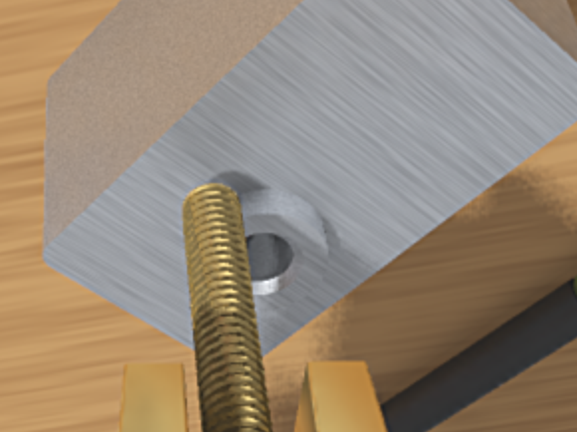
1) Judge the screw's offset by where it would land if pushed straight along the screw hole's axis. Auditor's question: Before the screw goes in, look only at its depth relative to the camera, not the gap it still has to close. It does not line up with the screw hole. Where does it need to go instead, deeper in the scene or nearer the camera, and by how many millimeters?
Deeper in the scene, 13.4 mm
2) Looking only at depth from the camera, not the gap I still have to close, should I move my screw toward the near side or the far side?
Toward the far side.
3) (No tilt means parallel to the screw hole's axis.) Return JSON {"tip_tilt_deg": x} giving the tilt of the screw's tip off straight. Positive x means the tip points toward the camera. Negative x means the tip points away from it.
{"tip_tilt_deg": -5}
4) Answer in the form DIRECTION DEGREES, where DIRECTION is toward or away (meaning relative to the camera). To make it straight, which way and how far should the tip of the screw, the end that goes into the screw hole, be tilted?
toward 5
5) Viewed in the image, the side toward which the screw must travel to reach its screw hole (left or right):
Right
